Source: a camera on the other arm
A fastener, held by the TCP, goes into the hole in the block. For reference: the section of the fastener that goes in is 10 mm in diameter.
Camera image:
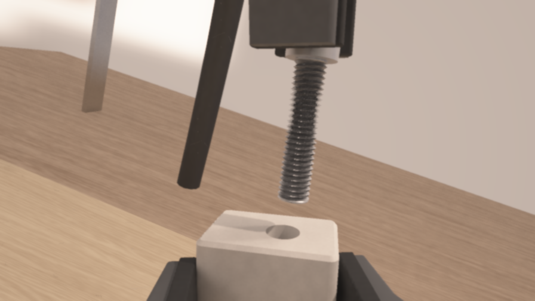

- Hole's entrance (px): (282, 231)
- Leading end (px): (292, 199)
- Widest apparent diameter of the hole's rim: 34 px
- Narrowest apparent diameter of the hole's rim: 15 px
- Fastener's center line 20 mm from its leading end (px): (301, 135)
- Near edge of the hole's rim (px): (282, 239)
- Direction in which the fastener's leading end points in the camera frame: [-0.12, 0.98, 0.14]
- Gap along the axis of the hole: 10.1 mm
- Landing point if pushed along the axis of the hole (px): (291, 229)
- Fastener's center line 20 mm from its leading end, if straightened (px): (295, 135)
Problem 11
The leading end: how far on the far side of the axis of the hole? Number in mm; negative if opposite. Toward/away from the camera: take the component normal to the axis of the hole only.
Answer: 1.9
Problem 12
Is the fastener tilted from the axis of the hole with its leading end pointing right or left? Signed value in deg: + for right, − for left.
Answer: -5
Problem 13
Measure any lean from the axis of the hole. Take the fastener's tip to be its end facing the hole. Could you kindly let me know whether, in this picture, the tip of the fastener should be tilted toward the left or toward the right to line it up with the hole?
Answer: The tip should be tilted toward the right.
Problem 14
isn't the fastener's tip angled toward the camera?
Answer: yes
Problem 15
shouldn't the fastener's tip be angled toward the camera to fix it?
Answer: no
